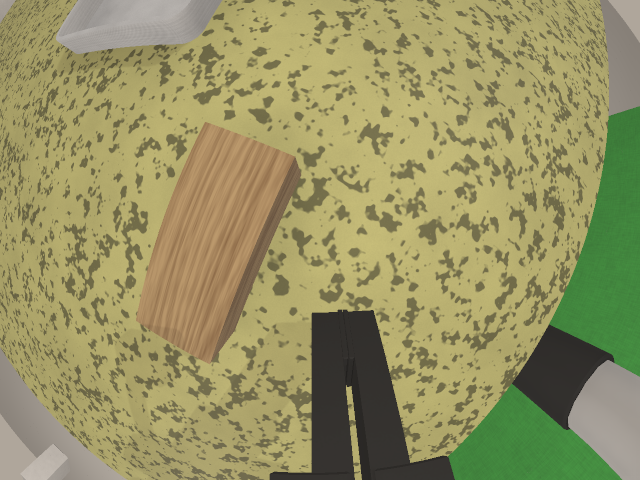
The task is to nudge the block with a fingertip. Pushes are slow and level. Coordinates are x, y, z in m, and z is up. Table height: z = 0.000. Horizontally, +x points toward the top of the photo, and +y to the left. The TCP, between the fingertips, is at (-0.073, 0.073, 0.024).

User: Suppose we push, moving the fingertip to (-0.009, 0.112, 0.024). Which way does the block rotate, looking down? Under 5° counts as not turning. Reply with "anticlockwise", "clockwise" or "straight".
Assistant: anticlockwise
